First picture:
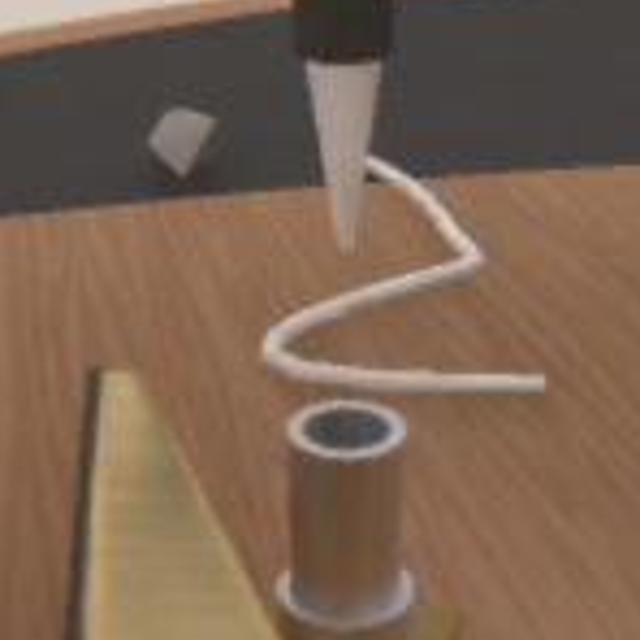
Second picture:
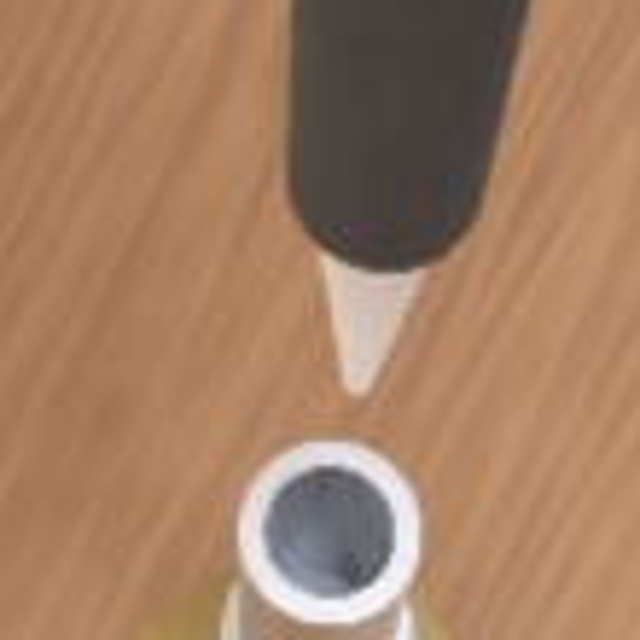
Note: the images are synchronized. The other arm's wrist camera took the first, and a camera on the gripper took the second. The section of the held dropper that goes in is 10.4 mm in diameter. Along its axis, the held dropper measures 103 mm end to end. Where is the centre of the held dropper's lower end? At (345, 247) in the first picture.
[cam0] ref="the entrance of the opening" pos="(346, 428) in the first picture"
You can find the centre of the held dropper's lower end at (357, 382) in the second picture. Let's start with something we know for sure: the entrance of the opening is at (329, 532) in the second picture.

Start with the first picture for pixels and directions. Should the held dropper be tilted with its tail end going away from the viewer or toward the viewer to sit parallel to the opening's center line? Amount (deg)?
0.0°
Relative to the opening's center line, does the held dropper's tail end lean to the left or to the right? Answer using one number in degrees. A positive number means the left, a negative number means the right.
0.0
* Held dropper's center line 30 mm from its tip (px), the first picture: (343, 41)
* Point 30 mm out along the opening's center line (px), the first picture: (346, 240)
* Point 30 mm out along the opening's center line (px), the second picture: (348, 385)
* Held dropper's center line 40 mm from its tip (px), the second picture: (401, 62)
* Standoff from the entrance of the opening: 28.4 mm
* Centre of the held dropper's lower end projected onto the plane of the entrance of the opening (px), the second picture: (338, 522)
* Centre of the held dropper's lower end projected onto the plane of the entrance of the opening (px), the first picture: (346, 424)
